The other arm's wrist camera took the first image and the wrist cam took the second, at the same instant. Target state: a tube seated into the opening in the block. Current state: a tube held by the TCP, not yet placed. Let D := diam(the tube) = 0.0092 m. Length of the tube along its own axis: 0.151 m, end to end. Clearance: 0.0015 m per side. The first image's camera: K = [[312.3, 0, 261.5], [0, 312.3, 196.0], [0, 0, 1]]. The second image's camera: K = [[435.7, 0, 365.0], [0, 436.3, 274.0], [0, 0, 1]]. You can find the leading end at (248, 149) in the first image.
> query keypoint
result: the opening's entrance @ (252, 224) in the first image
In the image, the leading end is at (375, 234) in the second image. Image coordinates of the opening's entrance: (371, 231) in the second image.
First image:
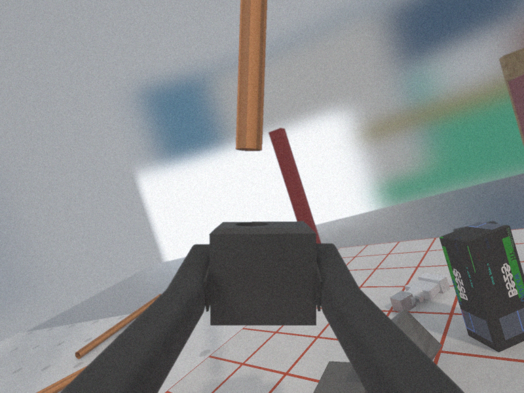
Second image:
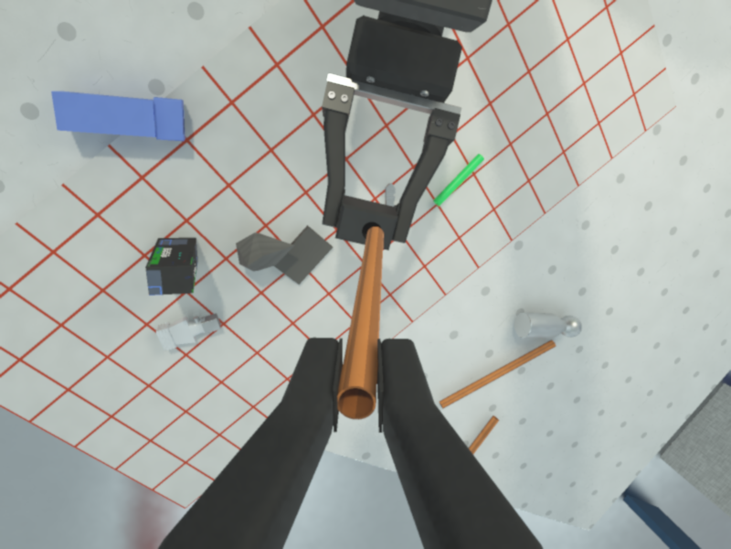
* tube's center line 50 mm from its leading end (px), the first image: (253, 2)
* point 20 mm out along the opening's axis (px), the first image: (251, 168)
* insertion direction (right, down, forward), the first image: [0.01, 1.00, 0.03]
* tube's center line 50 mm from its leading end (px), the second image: (372, 263)
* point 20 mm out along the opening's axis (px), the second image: (372, 240)
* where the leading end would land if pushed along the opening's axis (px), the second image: (374, 223)
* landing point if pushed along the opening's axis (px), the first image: (249, 225)

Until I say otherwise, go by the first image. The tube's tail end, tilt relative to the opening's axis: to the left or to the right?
right

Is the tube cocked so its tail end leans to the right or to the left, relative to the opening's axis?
right

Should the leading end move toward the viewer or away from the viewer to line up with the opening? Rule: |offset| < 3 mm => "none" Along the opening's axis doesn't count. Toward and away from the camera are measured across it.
away

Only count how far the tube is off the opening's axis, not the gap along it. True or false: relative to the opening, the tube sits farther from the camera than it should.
False
